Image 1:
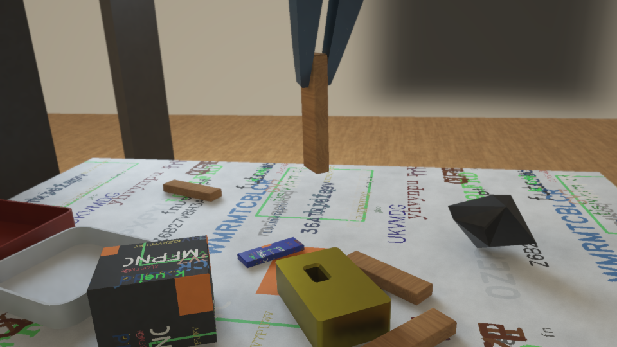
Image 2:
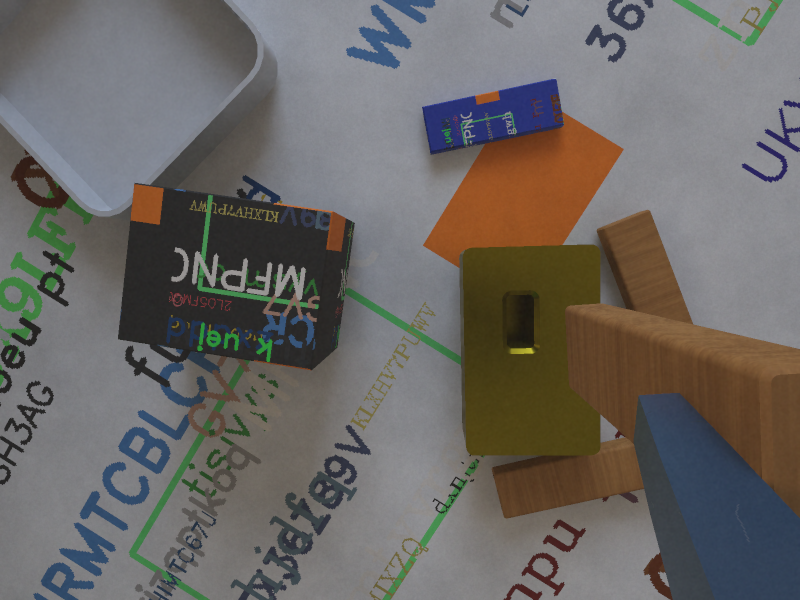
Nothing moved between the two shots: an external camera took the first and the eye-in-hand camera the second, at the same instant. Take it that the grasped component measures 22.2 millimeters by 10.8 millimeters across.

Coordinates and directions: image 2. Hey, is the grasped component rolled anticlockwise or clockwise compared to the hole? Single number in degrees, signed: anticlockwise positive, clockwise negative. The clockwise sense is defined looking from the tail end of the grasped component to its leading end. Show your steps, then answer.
Across its leading end, its midline runs from (585, 307) to (589, 385)
Matched to the hole, that would run from (587, 307) to (587, 385)
So it's rolled about 3° anticlockwise
Answer: 3

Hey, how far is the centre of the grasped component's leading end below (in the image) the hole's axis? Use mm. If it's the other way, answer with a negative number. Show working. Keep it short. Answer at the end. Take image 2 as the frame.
Leading end at (587, 346), hole at (521, 322)
Gap along the axis ≈ 83.0 mm
Pushed straight in, it lands at (528, 315)
Its miss has a component of 7.1 px toward the top of the picture
Scale that way ≈ 2.36 px/mm
Offset = 7.1 / 2.36 = 3.0 mm
Answer: -3.0

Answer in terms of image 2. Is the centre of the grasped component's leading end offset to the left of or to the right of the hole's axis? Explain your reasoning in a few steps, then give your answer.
Leading end at (587, 346), hole at (521, 322)
Gap along the axis ≈ 83.0 mm
Pushed straight in, it lands at (528, 315)
Its miss has a component of 7.1 px to the right
Scale that way ≈ 2.41 px/mm
Offset = 7.1 / 2.41 = 2.9 mm
Answer: right

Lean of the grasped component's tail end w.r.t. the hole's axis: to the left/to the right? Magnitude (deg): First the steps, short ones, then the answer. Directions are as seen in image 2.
Leading end at (587, 346)
50 mm back along its center line: (678, 394)
If it were straight, that would be at (678, 394)
The difference has a component of 0.0 px to the right
At about 6.25 px/mm, that's 0.0 / 6.25 = 0.0 mm
Its tail end leans asin(0.0 / 50) = 0° that way
Answer: 0°
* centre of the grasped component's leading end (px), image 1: (316, 169)
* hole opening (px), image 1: (316, 272)
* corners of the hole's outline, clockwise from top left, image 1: (304, 267), (317, 264), (329, 277), (315, 281)
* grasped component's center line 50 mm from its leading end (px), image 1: (314, 100)
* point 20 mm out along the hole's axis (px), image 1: (316, 249)
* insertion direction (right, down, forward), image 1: [0.03, 0.94, 0.33]
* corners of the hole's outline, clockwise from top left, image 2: (506, 295), (534, 294), (535, 348), (507, 349)
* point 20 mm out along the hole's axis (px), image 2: (530, 328)
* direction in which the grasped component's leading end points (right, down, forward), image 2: [0.06, -0.07, 1.00]
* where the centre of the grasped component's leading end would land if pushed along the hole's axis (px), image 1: (318, 269)

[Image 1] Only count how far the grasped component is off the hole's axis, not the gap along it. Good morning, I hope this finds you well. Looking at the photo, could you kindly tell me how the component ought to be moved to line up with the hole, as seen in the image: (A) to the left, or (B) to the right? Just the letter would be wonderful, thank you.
A

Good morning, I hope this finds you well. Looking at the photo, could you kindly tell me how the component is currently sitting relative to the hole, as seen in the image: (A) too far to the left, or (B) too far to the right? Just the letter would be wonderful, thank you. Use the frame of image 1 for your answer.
B
